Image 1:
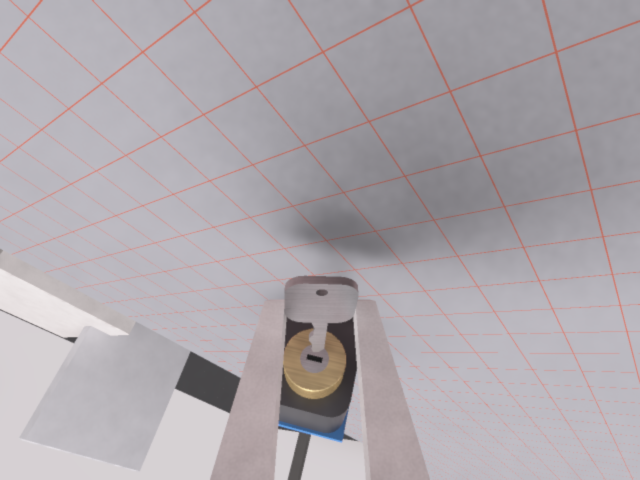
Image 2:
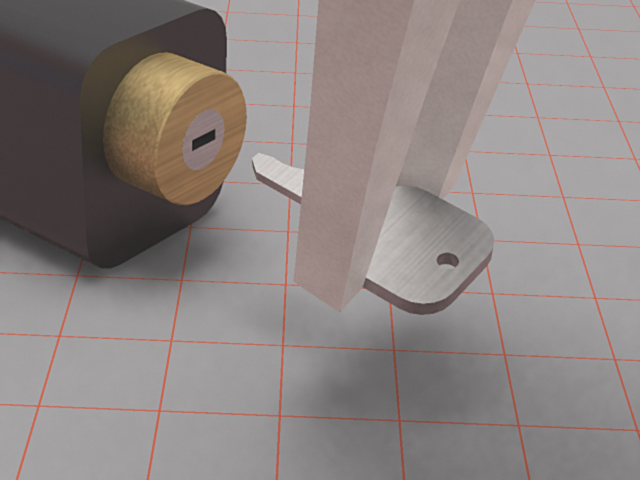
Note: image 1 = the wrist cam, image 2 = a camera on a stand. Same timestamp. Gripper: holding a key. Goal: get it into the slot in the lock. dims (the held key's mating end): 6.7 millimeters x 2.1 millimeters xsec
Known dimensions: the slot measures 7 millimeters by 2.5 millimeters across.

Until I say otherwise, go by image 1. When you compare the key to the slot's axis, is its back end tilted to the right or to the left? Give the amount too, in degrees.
Right, 1°
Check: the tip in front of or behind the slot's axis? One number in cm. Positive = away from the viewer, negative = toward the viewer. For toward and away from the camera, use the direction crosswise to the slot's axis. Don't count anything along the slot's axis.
-0.06
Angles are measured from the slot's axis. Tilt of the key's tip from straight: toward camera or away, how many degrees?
Toward, 8°
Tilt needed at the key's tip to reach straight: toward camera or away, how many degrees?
Away, 8°
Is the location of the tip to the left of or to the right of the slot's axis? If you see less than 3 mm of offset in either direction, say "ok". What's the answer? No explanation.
ok
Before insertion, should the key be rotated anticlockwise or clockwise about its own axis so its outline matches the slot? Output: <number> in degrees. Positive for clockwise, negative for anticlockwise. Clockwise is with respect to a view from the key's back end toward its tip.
14
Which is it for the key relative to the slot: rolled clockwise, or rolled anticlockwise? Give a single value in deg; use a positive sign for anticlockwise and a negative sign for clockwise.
14
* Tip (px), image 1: (315, 349)
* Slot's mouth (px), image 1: (314, 358)
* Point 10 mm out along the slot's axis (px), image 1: (314, 351)
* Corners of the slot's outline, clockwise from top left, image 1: (307, 353), (323, 357), (321, 363), (306, 359)
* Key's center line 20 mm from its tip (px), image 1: (317, 325)
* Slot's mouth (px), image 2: (203, 139)
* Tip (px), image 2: (255, 159)
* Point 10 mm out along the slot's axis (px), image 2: (242, 155)
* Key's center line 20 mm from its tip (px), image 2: (337, 205)
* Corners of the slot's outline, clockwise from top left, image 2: (191, 140), (215, 128), (215, 139), (191, 151)
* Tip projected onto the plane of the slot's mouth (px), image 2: (202, 138)
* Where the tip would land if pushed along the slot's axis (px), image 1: (314, 359)
